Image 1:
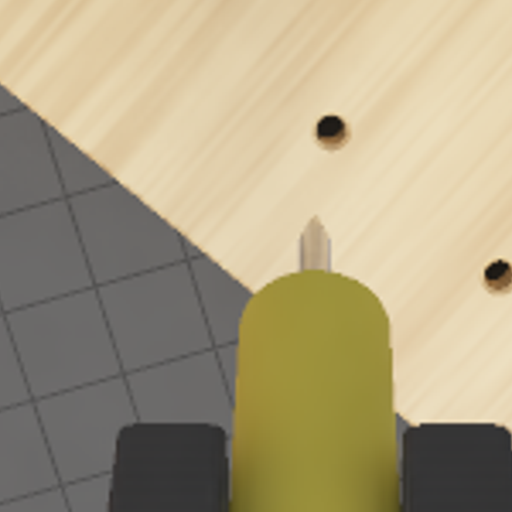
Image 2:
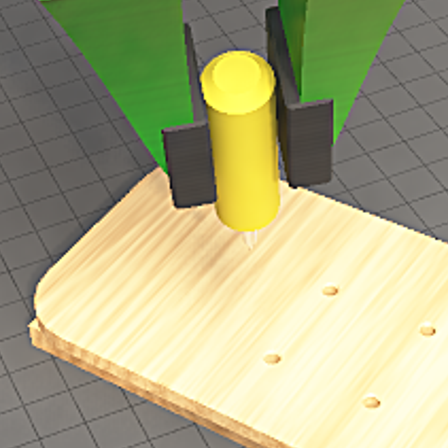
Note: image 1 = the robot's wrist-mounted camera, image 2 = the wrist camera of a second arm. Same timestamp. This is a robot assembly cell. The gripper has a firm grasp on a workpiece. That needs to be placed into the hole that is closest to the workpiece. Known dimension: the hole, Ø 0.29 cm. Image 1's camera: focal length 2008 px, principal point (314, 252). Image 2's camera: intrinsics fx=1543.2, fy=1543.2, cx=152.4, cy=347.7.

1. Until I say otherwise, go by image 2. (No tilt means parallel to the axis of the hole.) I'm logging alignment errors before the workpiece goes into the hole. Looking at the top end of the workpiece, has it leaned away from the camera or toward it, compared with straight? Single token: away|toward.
toward
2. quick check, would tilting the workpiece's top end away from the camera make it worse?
no
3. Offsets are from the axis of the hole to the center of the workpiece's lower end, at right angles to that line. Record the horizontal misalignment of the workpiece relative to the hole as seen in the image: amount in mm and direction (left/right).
3.2 mm left
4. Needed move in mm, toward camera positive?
-1.6 mm
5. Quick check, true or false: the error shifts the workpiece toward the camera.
True
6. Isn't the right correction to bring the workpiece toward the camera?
No
